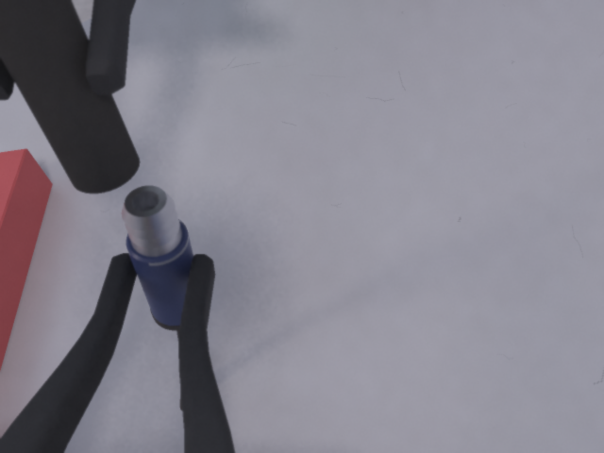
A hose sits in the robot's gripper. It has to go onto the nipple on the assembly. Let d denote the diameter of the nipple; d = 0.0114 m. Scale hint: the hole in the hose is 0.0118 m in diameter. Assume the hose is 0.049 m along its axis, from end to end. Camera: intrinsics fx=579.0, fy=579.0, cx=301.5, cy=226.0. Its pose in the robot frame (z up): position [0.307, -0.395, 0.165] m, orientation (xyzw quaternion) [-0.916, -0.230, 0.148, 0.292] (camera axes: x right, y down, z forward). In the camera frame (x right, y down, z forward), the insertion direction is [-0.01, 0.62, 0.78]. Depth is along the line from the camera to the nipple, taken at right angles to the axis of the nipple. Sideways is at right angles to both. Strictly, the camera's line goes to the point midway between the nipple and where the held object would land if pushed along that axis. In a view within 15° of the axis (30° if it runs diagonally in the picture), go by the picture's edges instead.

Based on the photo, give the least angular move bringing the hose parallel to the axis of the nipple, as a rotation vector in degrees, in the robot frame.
[0, 9, -1]
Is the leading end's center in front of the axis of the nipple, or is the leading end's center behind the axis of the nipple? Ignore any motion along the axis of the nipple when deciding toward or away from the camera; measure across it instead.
behind
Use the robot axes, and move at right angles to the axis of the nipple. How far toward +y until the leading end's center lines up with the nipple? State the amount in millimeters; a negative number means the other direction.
1
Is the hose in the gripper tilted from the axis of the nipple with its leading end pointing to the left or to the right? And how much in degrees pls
right, 5°
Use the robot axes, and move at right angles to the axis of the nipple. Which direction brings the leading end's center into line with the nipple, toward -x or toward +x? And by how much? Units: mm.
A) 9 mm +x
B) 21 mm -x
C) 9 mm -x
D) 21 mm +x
A
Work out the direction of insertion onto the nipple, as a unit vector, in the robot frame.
[-0.12, -0.09, -0.99]
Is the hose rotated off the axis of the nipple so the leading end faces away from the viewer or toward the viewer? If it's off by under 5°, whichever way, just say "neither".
toward
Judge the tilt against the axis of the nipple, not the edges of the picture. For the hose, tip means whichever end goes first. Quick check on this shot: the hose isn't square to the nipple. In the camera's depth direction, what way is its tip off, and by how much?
Toward the camera, 7°
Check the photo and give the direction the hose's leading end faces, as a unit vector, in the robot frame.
[0.04, -0.09, -1.00]
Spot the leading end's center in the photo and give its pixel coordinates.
(106, 170)
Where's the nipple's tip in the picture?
(145, 200)
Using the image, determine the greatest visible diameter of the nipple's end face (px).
43 px
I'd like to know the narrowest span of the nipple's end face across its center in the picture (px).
31 px
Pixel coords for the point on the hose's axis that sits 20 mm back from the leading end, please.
(66, 89)
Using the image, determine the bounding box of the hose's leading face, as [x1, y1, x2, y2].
[72, 148, 140, 194]
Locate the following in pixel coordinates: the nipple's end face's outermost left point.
(124, 207)
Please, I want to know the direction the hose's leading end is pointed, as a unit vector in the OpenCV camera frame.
[0.12, 0.68, 0.72]
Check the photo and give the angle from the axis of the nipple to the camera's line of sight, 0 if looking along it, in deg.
43°
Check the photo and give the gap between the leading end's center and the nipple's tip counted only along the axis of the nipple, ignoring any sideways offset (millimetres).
5 mm
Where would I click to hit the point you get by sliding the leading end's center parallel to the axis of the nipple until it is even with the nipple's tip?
(112, 186)
